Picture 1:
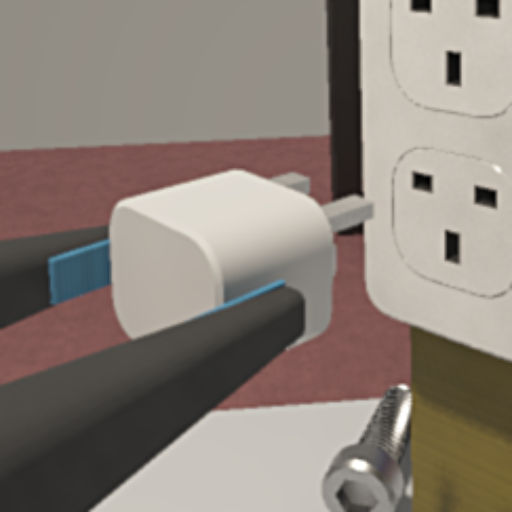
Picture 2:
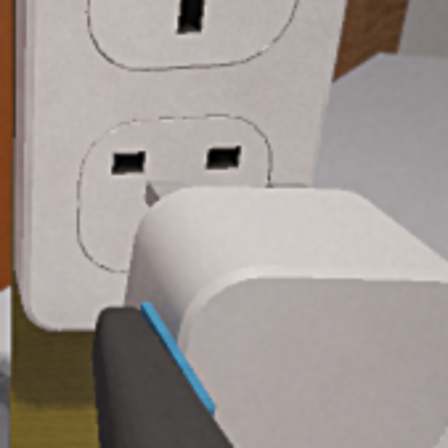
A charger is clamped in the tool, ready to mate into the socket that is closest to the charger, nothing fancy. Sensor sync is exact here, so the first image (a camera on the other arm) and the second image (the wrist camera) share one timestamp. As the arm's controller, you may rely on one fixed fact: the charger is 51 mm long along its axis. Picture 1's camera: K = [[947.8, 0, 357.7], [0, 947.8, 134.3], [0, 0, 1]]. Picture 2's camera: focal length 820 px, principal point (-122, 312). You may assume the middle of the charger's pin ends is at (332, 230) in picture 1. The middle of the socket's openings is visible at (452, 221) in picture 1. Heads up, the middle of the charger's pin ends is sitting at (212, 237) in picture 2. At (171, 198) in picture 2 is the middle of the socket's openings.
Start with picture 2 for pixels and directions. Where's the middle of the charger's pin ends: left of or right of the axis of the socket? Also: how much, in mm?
5.0 mm left
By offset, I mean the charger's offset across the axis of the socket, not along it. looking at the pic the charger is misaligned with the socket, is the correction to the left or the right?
to the right
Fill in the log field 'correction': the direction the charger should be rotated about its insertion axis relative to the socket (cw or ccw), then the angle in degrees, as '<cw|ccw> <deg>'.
ccw 4
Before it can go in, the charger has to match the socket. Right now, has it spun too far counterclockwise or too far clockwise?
clockwise
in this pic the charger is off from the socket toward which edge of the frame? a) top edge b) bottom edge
a
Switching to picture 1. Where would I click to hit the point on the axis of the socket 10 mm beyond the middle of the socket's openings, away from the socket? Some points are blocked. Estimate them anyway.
(430, 231)
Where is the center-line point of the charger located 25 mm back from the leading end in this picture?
(254, 257)
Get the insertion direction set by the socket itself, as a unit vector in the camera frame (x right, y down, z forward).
[0.68, -0.19, 0.70]
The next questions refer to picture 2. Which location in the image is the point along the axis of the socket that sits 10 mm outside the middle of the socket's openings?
(183, 213)
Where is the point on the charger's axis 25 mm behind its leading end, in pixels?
(256, 296)
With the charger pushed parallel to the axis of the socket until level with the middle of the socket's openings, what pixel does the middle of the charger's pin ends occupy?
(156, 166)
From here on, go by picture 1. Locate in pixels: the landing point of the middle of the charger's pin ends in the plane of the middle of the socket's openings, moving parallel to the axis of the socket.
(440, 190)
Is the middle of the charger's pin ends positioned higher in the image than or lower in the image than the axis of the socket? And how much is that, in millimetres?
9.5 mm higher
